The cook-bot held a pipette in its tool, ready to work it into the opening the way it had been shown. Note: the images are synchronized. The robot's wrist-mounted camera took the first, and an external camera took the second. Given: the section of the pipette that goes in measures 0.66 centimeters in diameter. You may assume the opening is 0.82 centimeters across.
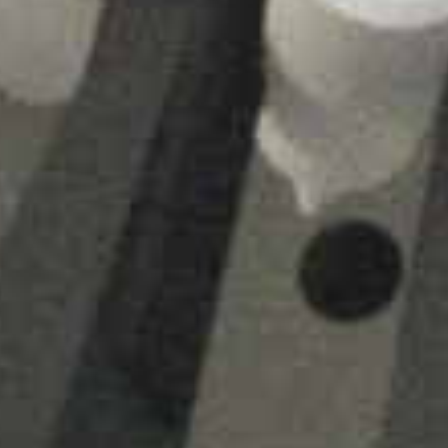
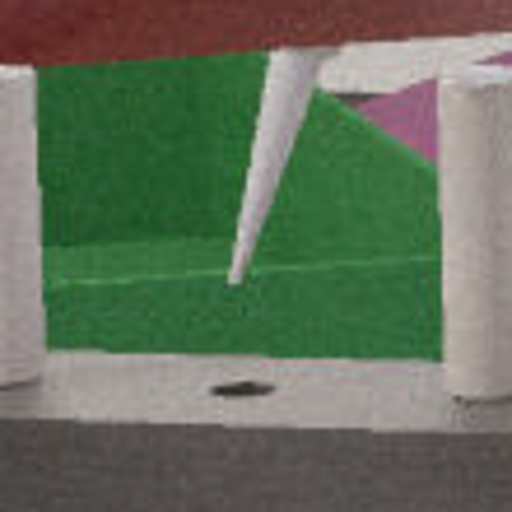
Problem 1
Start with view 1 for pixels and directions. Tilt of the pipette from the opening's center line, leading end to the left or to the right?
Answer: left
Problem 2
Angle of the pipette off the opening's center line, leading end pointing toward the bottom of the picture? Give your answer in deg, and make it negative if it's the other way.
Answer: -1
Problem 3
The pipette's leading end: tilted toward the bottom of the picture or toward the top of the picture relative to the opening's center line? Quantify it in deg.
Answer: up, 1 deg
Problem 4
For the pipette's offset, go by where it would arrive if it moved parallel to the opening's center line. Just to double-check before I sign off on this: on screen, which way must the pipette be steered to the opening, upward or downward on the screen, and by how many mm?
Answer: Downward, 2 mm
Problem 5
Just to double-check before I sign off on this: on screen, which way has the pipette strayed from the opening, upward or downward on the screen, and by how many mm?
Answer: Upward, 2 mm
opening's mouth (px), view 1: (350, 270)
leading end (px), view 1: (310, 207)
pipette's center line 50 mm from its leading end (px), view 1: (366, 23)
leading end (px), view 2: (234, 283)
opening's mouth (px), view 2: (243, 390)
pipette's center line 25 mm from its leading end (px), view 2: (290, 83)
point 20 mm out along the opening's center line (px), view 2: (237, 226)
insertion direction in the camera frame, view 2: [0.02, 0.99, 0.15]
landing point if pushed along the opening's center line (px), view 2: (237, 386)
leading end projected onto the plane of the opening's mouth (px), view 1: (353, 243)
